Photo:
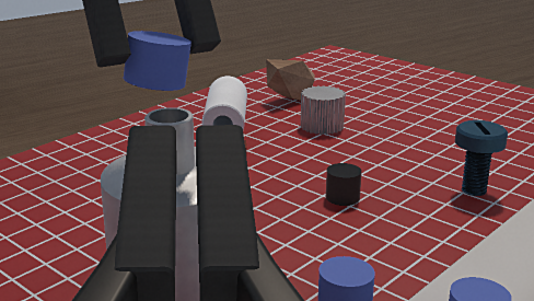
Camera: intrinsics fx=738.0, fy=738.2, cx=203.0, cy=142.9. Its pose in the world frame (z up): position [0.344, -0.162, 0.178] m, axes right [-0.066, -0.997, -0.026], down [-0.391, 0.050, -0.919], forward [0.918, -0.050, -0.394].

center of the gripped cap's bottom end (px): [154, 82]
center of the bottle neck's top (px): [168, 115]
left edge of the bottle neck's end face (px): [144, 116]
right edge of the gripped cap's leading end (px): [184, 86]
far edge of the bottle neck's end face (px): [168, 107]
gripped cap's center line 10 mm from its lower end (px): [158, 51]
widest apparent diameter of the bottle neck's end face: 48 px
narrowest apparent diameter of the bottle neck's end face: 17 px
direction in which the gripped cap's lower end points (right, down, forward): [-0.14, 0.94, 0.31]
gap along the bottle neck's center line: 13 mm
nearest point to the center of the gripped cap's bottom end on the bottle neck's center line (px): [167, 77]
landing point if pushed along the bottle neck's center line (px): [156, 121]
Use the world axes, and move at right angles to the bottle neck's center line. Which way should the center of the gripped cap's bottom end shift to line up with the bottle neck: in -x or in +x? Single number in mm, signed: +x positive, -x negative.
4
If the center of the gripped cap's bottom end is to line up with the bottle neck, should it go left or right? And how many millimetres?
right, 4 mm
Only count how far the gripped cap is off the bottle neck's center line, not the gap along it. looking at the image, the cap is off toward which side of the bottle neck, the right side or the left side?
the left side
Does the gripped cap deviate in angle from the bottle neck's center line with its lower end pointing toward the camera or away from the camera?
toward
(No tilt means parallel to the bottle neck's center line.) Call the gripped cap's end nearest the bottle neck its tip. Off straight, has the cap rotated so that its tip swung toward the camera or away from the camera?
Toward the camera
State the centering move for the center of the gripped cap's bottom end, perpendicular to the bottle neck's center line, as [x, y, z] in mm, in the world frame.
[4.4, -4.2, 0.0]
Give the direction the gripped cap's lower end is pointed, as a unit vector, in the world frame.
[-0.08, 0.17, -0.98]
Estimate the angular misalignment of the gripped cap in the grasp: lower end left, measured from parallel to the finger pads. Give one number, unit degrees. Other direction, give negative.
11
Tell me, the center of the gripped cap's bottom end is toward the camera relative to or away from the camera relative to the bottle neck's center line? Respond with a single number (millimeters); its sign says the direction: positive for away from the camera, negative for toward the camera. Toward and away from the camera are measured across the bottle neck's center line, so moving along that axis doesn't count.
-4
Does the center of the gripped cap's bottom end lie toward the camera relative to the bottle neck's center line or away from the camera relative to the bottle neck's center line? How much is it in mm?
toward, 4 mm
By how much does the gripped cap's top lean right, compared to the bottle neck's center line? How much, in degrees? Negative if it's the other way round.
10
